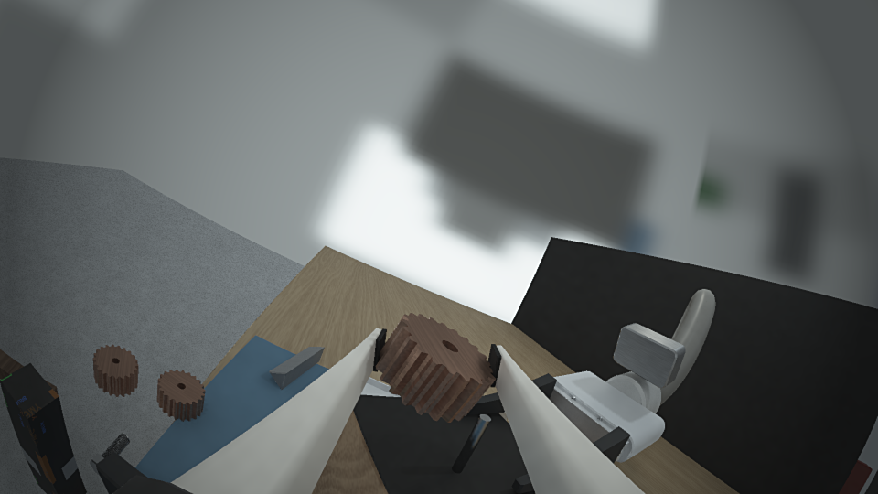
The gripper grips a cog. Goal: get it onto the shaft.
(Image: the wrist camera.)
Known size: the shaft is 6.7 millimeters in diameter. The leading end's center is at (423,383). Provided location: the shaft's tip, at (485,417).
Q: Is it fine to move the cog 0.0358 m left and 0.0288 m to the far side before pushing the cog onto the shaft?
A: Not yet. That move goes the wrong way. Tilt the cog's tail end 12.6° left, pivoting on its leading end. Move the cog 0.0358 m right and 0.0288 m to the far side. Then slide it straight on.

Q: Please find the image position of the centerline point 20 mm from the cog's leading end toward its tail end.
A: (447,350)

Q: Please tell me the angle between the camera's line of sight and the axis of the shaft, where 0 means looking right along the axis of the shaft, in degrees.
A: 60.5°

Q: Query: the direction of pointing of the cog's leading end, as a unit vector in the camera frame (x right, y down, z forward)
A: [-0.54, 0.84, 0.10]

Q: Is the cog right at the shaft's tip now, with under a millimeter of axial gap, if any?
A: no

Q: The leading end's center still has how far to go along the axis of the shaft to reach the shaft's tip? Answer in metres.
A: 0.0202 m

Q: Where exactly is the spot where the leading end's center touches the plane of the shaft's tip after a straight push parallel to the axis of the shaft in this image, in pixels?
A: (409,416)

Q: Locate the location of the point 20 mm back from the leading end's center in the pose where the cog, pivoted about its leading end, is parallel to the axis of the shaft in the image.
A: (438,346)

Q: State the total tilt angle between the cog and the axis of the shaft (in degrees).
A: 12.7°
